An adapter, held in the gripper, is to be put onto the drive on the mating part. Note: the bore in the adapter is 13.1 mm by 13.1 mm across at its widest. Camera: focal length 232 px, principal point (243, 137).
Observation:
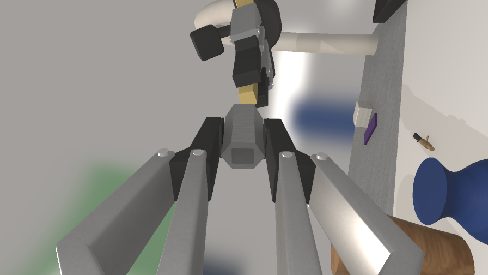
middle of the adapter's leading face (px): (243, 117)
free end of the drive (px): (247, 99)
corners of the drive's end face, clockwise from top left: (237, 94), (253, 90), (257, 103), (242, 107)
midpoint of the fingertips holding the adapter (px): (243, 133)
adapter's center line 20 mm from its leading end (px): (243, 136)
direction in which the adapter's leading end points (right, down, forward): [0.01, -0.68, 0.73]
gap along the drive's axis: 28 mm
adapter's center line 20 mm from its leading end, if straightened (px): (241, 136)
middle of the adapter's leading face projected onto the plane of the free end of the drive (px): (246, 94)
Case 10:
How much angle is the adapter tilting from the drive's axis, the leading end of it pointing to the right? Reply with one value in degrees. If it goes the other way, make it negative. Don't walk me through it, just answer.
-3
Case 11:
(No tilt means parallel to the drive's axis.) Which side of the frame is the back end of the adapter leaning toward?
Right
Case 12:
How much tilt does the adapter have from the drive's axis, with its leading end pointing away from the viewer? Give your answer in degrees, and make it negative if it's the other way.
1
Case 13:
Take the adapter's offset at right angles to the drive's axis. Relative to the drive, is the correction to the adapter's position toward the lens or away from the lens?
Away from the lens
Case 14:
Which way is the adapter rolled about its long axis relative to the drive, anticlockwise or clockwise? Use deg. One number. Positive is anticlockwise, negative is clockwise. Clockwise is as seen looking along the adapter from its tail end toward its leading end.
-19
